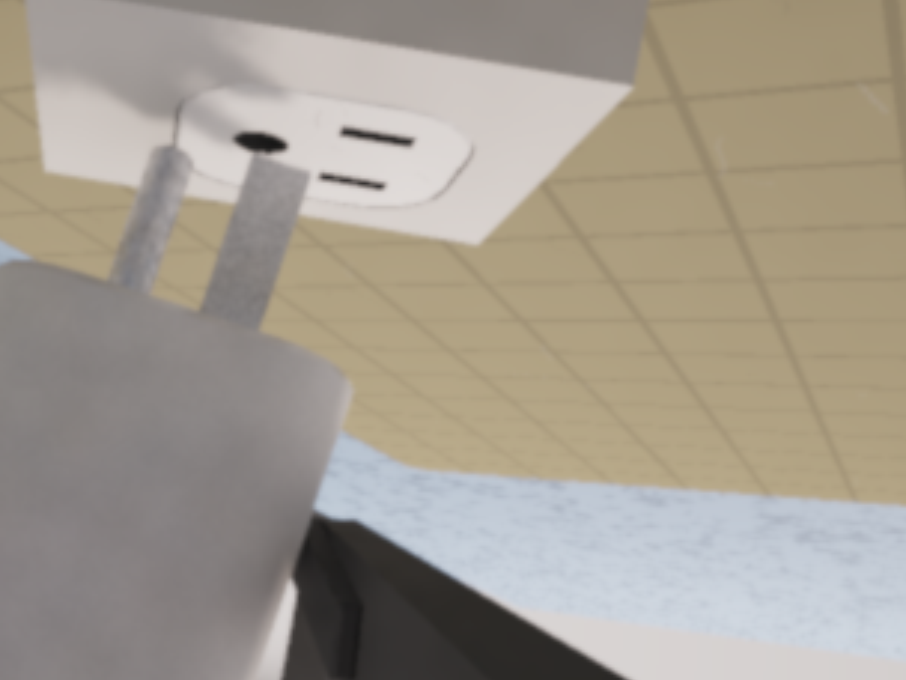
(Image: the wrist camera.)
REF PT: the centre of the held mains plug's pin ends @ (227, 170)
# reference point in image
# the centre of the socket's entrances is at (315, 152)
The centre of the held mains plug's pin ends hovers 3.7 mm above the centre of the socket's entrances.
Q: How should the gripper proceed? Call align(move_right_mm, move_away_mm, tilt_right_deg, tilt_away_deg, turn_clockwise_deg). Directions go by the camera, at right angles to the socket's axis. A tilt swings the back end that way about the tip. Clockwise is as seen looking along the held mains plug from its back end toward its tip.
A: align(8.8, 1.3, 9, 1, 0)
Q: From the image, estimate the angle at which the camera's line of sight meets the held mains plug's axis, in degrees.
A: 69°
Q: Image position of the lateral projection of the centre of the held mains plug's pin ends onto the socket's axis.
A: (309, 187)
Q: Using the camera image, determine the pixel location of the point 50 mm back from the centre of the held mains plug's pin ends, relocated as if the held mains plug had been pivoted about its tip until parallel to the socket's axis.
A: (143, 640)
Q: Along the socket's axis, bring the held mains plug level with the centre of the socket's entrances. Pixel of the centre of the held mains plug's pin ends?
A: (233, 135)
